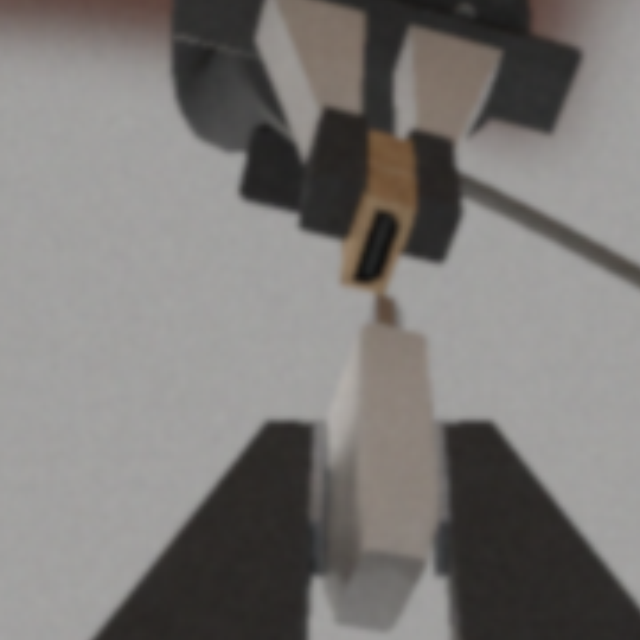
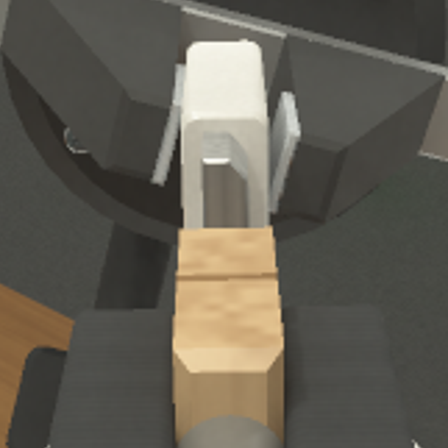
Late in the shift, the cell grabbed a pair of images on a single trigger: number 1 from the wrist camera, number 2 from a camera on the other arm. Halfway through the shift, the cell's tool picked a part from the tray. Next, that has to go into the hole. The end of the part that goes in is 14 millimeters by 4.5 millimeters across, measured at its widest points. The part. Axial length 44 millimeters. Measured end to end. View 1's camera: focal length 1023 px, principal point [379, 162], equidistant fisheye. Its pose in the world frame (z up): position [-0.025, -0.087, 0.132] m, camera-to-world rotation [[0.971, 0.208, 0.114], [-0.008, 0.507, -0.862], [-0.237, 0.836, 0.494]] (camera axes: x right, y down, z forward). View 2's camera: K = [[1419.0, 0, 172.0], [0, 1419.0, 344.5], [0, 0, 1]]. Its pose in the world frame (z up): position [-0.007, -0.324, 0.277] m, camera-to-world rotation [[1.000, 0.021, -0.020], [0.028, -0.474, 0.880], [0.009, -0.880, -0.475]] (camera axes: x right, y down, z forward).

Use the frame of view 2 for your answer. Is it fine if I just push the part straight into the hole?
Yes. It's lined up and straight, so guide it straight in.
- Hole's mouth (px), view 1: [377, 249]
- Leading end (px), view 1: [377, 335]
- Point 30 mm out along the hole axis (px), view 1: [377, 373]
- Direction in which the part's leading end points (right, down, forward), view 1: [0.00, -0.47, 0.88]
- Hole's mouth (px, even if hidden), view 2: [227, 320]
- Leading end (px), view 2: [226, 227]
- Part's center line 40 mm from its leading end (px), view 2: [224, 110]
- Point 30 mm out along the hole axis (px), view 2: [225, 198]
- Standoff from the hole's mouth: 21.9 mm
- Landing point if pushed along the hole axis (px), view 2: [227, 320]
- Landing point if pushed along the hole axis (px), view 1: [377, 249]
